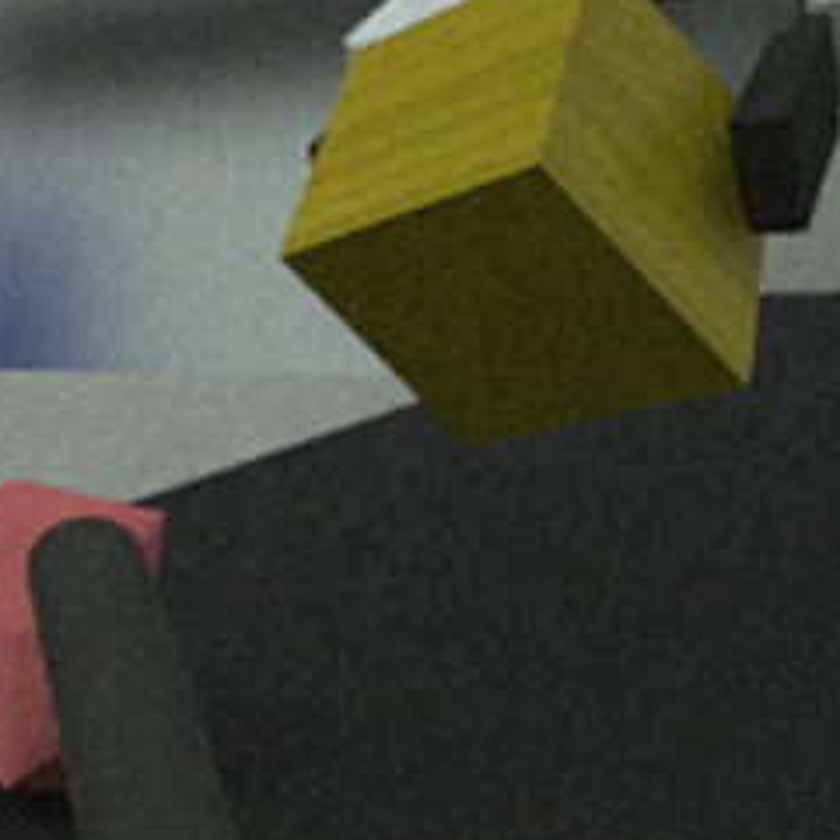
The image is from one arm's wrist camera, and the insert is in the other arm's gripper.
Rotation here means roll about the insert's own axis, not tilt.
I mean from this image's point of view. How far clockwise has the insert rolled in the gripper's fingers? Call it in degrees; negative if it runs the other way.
-21
